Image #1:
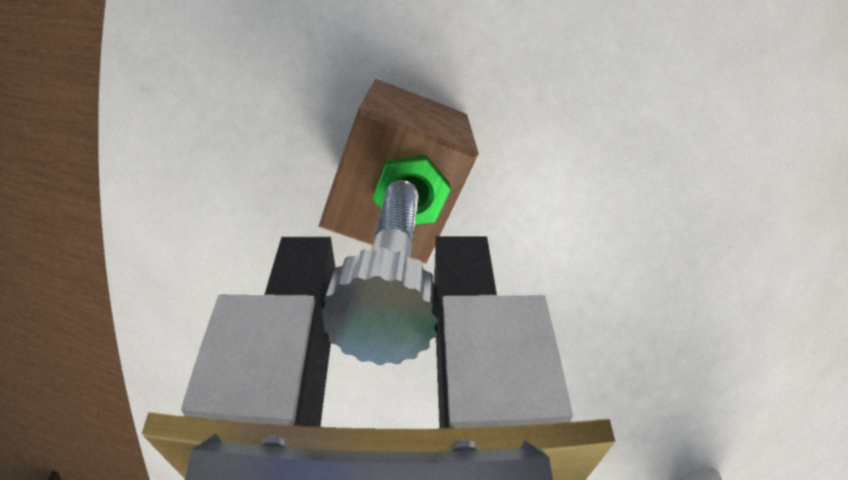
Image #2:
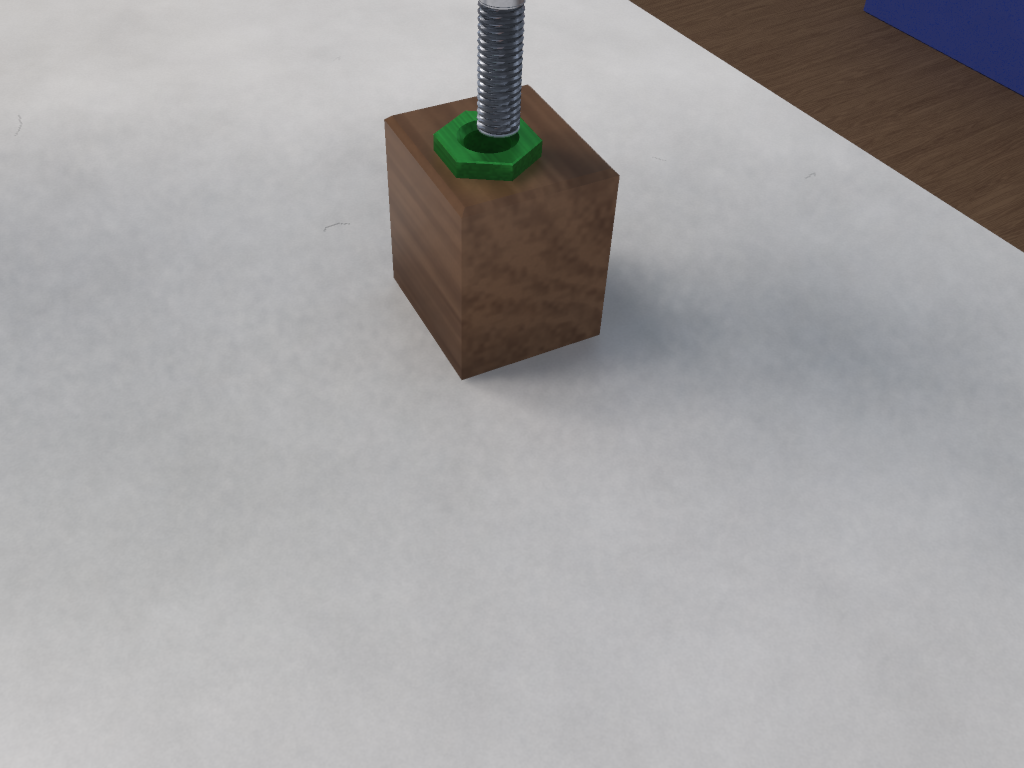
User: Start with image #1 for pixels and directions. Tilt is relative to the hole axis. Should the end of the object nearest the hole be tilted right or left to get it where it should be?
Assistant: left
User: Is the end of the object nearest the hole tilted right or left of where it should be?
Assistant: right
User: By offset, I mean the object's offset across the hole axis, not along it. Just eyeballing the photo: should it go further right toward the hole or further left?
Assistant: It should go further right.
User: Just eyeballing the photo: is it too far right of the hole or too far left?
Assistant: It's too far left.
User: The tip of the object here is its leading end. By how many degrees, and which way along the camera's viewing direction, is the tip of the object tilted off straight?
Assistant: 2.0° toward the camera
